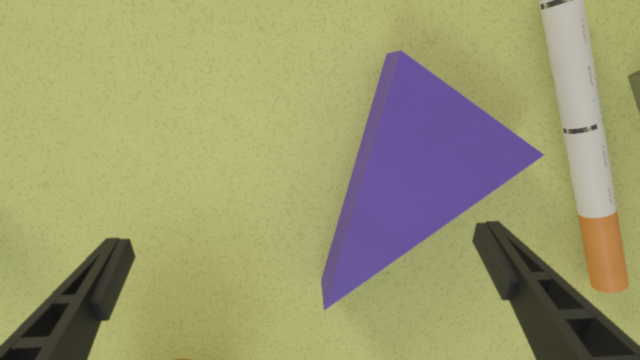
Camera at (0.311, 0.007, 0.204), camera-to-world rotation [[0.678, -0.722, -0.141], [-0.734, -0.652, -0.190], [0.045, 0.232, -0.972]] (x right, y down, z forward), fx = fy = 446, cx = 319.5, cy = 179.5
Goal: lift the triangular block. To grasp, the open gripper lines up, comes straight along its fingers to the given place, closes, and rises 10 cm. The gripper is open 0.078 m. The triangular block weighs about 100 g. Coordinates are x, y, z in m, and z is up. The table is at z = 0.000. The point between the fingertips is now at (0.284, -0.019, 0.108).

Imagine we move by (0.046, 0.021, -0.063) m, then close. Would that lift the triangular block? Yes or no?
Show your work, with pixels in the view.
Open fingertips: (234, 44) and (460, 37)
Their height above the table: 0.045 m
Way in: clear.
Between the pads: nothing. They close 0.043 m to the side of it.
Answer: No

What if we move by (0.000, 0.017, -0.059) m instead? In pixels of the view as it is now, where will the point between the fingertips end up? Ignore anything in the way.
(266, 147)

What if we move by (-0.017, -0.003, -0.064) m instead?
(279, 213)
